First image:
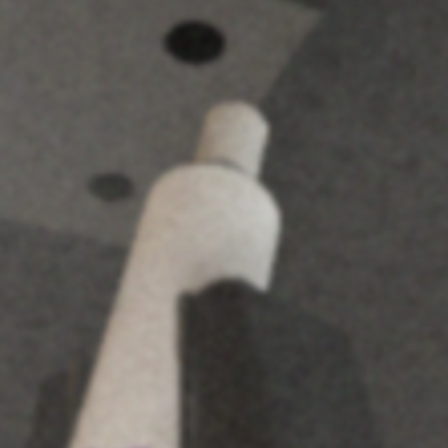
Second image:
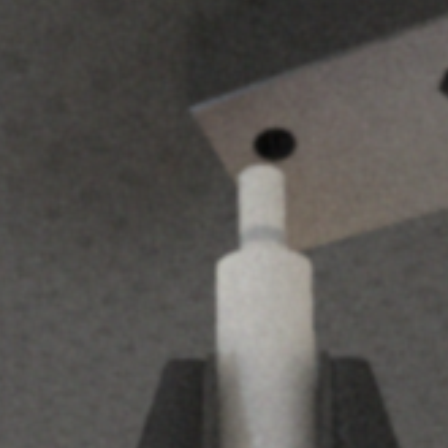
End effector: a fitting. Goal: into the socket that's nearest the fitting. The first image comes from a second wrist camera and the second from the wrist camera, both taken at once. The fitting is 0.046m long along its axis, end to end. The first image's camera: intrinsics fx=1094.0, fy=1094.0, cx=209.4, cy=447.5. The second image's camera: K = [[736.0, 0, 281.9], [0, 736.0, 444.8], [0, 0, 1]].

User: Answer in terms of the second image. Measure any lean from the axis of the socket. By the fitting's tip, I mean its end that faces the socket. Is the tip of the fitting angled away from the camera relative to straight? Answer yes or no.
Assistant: no
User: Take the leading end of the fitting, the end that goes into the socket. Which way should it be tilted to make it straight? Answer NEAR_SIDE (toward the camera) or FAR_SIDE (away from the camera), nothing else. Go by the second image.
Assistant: FAR_SIDE
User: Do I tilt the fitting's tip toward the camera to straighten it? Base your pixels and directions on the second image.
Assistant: No.
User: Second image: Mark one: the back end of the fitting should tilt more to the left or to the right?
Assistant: right
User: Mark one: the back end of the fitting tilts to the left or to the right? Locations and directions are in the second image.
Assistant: left
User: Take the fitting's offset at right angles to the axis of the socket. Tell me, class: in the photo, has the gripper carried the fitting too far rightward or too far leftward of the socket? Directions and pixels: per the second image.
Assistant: It has carried it too far leftward.
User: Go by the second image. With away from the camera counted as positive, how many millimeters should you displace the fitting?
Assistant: 4 mm
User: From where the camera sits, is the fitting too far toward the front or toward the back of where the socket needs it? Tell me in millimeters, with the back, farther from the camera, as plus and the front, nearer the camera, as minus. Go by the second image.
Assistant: -4 mm
